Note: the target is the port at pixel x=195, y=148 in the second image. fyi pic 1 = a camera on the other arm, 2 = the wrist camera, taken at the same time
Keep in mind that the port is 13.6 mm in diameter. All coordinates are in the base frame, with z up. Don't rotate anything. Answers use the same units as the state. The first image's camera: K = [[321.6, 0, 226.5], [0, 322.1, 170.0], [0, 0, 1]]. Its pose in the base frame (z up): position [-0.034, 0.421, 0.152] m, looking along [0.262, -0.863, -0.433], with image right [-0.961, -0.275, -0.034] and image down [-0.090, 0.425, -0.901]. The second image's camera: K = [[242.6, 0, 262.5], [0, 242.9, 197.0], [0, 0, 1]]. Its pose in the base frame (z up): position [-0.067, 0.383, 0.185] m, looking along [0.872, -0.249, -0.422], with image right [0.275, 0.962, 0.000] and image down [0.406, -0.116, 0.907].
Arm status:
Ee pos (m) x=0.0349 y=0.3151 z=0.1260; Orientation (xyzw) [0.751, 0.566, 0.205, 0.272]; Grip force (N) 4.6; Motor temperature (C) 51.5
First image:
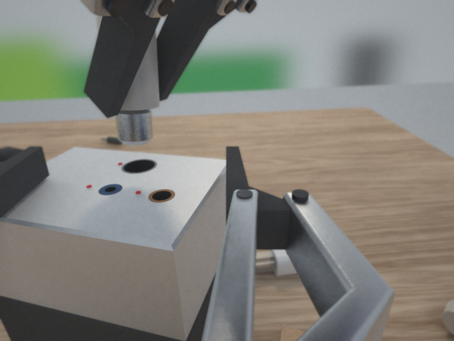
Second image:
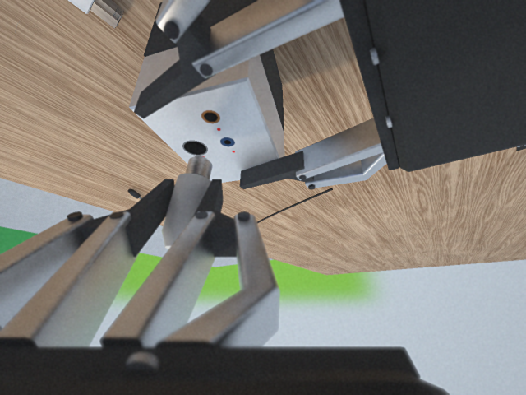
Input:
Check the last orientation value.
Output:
[0.751, 0.566, 0.205, 0.272]
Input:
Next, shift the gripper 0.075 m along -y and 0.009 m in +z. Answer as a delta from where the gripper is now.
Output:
x=0.0000 y=-0.0750 z=0.0090
